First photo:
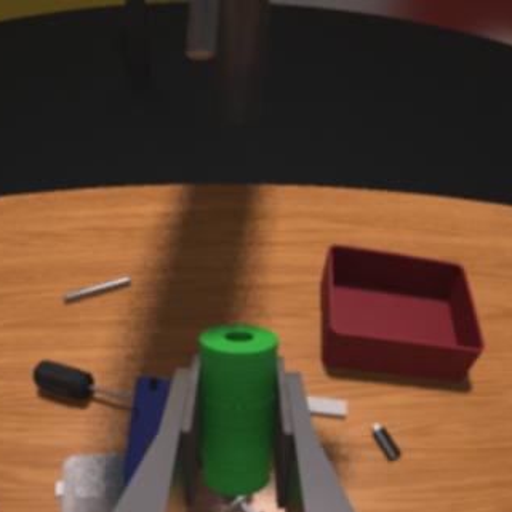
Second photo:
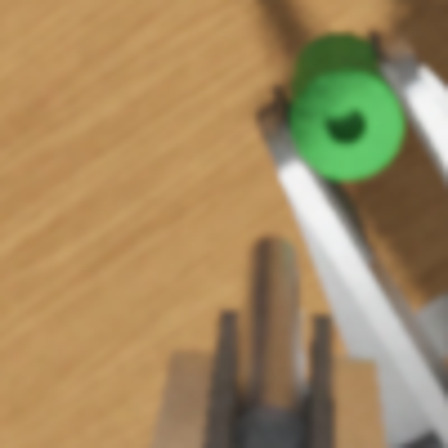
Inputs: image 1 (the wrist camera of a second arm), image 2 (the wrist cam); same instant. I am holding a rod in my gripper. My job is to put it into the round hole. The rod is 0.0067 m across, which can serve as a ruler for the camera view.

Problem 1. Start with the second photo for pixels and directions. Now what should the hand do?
Tilt the rod's rear end 2.0° down in the image, pivoting on its leading end. Shift the rod 11.4 mm right and 1.2 mm up in the image. Then slide it straight in.
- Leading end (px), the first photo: (200, 57)
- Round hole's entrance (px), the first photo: (239, 336)
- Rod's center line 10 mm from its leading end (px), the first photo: (203, 18)
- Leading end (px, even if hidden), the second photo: (272, 257)
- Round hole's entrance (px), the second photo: (346, 125)
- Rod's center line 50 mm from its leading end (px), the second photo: (271, 411)
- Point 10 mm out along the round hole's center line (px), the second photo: (348, 139)
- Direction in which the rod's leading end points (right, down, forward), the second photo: [-0.01, -0.39, 0.92]
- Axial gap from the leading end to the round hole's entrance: 67.5 mm
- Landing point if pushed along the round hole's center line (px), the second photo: (280, 132)
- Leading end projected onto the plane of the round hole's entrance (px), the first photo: (198, 329)
